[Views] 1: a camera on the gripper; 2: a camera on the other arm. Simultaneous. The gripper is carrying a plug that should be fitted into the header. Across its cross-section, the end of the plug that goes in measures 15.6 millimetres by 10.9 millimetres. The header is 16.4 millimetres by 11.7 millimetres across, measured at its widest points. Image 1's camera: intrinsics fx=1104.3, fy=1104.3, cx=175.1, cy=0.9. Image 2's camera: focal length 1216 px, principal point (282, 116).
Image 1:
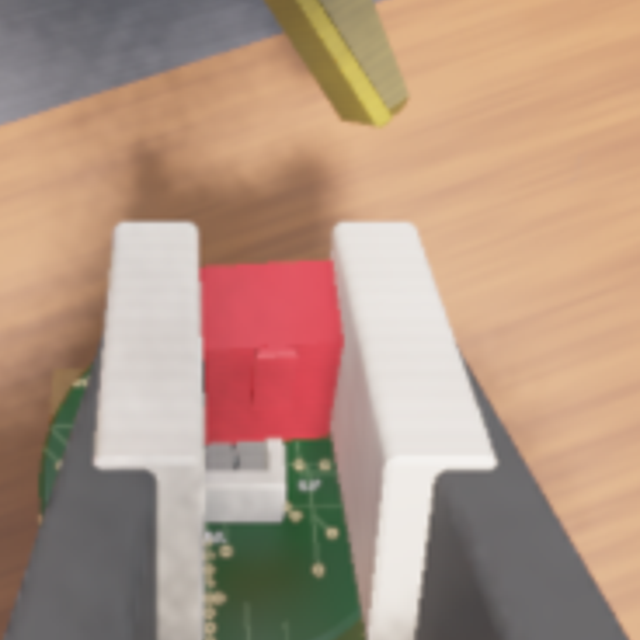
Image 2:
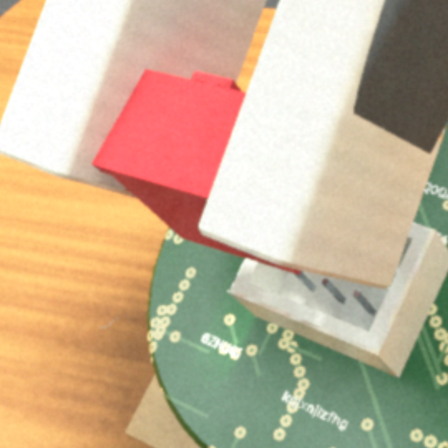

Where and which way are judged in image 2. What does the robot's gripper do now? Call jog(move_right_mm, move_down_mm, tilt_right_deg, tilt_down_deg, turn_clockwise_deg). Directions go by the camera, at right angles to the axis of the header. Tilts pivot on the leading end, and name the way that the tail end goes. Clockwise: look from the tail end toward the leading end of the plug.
jog(5.9, 3.7, 0, 0, 4)
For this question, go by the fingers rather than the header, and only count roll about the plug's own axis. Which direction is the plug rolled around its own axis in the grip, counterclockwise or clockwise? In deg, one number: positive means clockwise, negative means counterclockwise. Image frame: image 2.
-4
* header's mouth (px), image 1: (205, 429)
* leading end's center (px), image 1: (260, 402)
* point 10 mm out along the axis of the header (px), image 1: (206, 386)
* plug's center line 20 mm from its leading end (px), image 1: (268, 306)
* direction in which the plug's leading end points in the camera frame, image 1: [0.00, 0.78, 0.62]
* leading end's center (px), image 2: (258, 213)
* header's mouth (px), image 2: (328, 260)
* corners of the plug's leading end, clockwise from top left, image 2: (220, 155), (337, 187), (300, 276), (182, 239)
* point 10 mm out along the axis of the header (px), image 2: (300, 227)
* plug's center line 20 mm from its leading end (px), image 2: (186, 135)
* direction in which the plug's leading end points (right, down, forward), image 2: [0.34, 0.45, 0.82]
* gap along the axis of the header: 7 mm
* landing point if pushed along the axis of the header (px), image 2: (280, 237)
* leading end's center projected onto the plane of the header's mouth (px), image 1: (257, 433)
